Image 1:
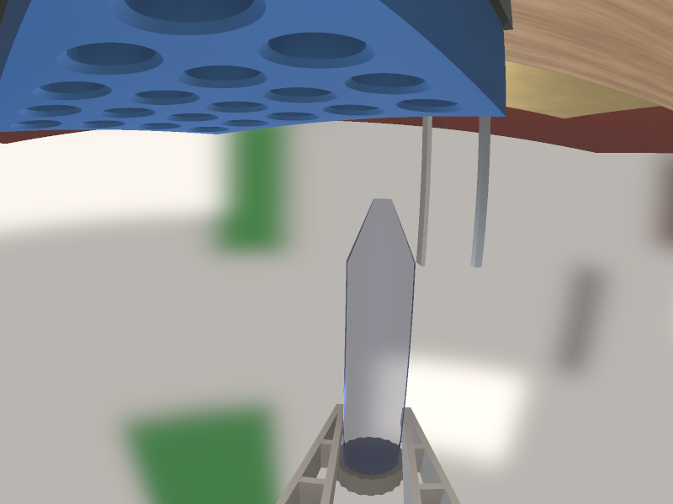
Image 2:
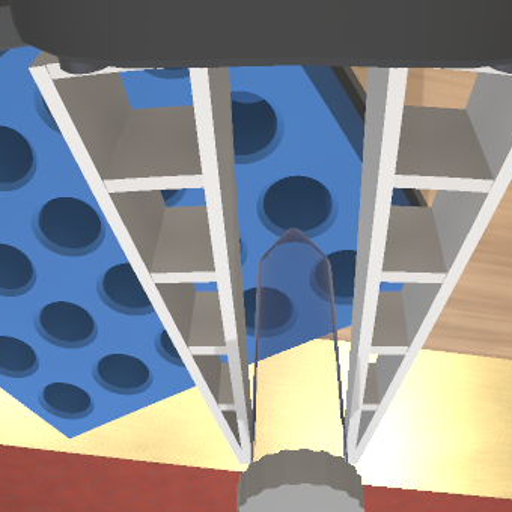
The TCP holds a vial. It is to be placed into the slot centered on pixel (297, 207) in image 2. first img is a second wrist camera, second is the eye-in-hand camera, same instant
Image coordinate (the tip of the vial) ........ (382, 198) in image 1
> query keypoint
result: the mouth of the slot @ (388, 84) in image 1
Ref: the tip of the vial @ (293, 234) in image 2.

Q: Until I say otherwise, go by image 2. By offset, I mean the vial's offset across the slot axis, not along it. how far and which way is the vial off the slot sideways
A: 1 mm left

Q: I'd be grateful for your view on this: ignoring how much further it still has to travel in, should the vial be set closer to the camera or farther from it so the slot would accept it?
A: farther

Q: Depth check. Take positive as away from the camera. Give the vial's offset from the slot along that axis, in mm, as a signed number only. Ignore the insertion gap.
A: -15

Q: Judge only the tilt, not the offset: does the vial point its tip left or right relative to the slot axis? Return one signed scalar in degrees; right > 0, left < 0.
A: -1

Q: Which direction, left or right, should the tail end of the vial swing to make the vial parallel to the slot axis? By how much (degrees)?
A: 1° left

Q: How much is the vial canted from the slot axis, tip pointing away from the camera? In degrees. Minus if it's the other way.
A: 3

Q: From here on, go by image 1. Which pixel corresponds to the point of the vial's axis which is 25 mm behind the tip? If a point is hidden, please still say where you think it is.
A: (379, 293)

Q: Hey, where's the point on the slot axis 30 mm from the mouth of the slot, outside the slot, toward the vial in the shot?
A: (385, 183)

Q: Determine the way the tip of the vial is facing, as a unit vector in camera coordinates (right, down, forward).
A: [0.01, -0.99, -0.16]

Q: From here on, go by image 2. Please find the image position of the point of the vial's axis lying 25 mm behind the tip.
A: (294, 294)

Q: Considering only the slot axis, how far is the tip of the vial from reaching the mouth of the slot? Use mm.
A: 34 mm

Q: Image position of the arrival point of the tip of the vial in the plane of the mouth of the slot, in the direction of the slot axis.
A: (294, 168)

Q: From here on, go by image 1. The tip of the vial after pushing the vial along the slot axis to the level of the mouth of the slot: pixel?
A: (385, 71)

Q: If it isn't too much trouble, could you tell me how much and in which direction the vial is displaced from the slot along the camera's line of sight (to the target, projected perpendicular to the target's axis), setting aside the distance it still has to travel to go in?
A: 15 mm toward the camera

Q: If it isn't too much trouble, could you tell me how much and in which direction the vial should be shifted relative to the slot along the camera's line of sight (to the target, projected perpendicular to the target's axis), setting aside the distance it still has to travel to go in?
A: 15 mm away from the camera
